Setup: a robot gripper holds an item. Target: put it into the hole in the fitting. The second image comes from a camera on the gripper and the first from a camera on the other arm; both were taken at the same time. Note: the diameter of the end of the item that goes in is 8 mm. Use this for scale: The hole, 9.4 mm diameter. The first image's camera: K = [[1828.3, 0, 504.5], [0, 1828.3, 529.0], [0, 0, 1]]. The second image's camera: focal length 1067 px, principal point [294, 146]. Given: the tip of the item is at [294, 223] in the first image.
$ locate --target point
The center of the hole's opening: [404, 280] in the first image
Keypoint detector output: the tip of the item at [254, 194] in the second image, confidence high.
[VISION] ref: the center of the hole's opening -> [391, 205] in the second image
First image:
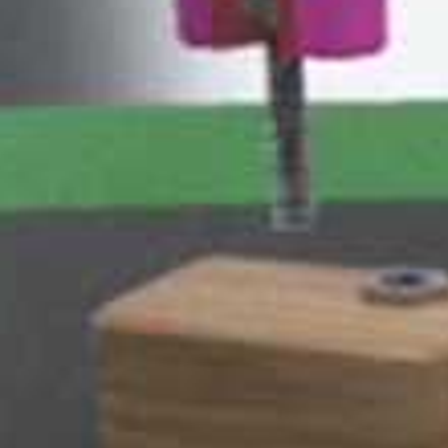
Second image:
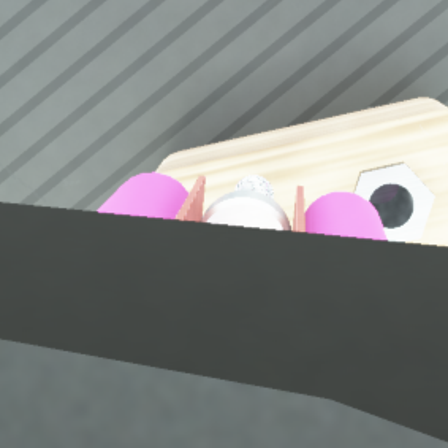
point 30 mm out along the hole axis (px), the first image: [399, 110]
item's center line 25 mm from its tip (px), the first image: [286, 87]
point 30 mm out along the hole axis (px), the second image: [409, 238]
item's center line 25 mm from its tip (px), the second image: [248, 219]
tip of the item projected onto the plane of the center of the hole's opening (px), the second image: [254, 189]
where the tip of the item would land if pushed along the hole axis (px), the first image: [296, 255]
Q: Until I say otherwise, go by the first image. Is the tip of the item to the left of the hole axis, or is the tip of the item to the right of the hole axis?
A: left
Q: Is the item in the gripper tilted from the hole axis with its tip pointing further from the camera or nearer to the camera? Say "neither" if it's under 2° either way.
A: neither
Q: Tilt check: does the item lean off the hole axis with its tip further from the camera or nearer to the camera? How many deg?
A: nearer, 1°
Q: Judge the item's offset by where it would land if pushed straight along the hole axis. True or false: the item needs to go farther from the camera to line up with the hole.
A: False
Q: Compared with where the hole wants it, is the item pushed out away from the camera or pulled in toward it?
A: Pushed out
